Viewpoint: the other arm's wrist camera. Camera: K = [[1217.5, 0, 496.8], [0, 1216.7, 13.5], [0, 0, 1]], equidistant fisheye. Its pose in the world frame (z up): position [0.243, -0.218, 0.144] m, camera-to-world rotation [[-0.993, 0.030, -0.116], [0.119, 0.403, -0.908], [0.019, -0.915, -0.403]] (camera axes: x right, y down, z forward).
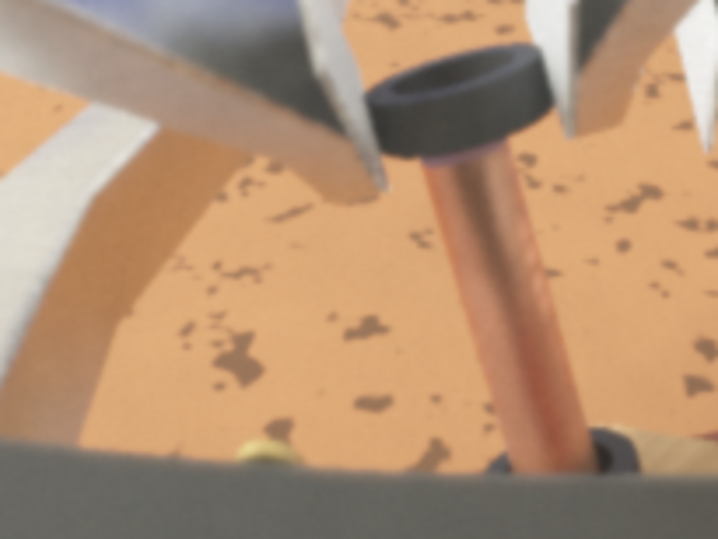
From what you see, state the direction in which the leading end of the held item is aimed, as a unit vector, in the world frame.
[-0.24, 0.26, -0.93]

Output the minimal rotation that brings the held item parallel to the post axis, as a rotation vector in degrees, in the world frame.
[0, 0, 0]

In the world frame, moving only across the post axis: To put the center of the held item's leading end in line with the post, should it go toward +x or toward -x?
+x

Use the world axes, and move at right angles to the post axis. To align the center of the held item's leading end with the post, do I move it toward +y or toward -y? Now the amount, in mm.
0.8 mm -y
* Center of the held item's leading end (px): (467, 126)
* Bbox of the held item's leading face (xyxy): [378, 94, 556, 161]
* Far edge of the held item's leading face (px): (461, 106)
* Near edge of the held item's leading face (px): (474, 150)
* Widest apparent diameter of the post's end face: 91 px
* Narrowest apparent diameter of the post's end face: 24 px
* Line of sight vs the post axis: 75 deg
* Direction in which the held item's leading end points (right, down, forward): [0.26, 0.95, 0.17]
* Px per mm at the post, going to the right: 8.7
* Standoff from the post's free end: 2.8 mm
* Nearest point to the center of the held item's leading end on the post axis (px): (457, 127)
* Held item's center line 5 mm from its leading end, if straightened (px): (455, 85)
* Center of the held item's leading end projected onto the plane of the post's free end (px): (473, 149)
